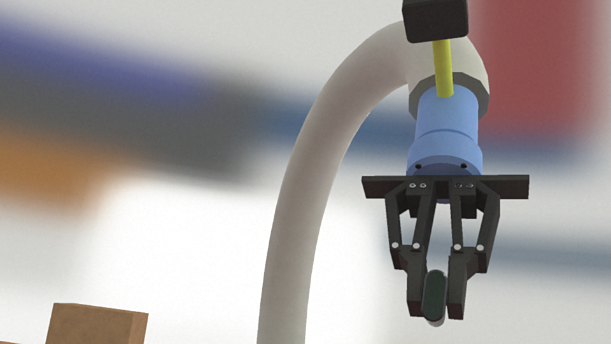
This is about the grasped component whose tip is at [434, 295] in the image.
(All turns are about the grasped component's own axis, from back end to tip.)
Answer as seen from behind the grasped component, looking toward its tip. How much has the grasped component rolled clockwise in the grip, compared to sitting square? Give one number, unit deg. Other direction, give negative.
-5
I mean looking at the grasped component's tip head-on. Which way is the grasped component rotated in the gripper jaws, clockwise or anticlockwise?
clockwise
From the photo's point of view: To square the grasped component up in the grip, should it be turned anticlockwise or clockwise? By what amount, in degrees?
anticlockwise, 5°
